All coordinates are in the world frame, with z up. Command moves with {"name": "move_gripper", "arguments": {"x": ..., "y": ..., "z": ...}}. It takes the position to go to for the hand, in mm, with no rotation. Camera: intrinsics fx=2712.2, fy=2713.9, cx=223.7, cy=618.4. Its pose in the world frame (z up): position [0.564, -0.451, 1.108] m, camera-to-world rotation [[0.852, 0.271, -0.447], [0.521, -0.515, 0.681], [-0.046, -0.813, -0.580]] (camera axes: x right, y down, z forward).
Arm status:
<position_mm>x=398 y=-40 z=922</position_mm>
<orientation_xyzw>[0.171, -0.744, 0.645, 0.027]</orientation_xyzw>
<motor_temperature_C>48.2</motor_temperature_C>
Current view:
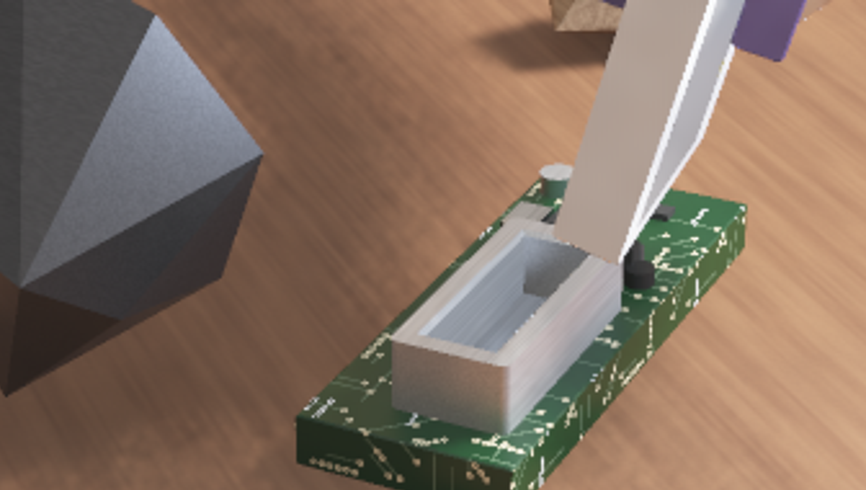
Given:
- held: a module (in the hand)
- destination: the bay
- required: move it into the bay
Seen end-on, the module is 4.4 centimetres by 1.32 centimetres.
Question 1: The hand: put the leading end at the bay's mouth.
{"name": "move_gripper", "arguments": {"x": 374, "y": -40, "z": 895}}
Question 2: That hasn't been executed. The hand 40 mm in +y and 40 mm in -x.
{"name": "move_gripper", "arguments": {"x": 358, "y": 0, "z": 922}}
